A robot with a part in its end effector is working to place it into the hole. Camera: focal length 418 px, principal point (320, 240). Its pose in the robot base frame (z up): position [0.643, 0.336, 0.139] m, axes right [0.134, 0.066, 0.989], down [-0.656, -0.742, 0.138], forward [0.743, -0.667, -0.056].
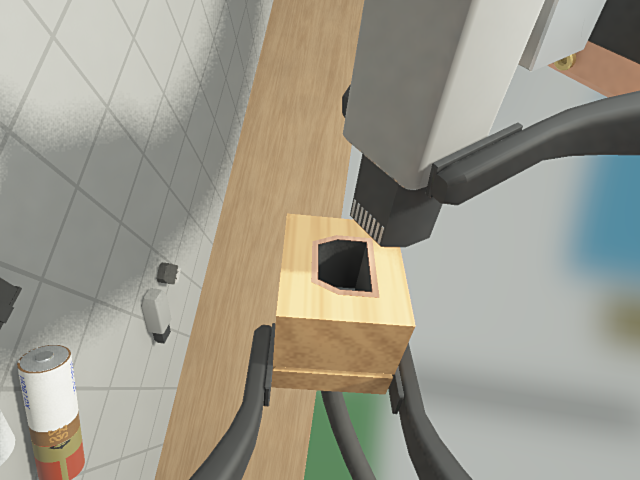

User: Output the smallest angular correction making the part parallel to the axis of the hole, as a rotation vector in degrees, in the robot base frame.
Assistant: [0, 0, 0]

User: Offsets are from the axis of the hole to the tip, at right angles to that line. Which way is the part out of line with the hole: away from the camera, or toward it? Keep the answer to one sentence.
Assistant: It is out of line away from the camera.

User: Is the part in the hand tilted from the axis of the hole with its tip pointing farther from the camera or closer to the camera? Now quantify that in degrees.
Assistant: 0°

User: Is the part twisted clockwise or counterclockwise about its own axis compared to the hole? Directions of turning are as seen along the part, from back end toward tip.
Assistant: Counterclockwise

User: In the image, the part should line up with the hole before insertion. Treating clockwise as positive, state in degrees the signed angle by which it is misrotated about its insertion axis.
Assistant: -33°

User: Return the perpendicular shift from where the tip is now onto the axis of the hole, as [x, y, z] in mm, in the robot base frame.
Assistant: [-2.3, 0.3, -5.7]

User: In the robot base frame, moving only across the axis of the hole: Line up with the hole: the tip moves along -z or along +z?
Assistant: -z

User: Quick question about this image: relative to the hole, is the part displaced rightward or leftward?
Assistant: It's displaced rightward.

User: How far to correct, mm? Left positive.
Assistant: 5 mm

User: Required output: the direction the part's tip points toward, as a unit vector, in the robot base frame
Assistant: [0.00, -1.00, -0.05]
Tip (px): (385, 224)
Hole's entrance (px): (343, 263)
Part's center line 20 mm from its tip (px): (416, 115)
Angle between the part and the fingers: 78°
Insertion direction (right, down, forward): [-0.11, 0.74, 0.67]
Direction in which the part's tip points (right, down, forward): [-0.11, 0.74, 0.67]
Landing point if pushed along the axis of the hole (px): (375, 260)
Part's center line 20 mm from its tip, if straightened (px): (416, 115)
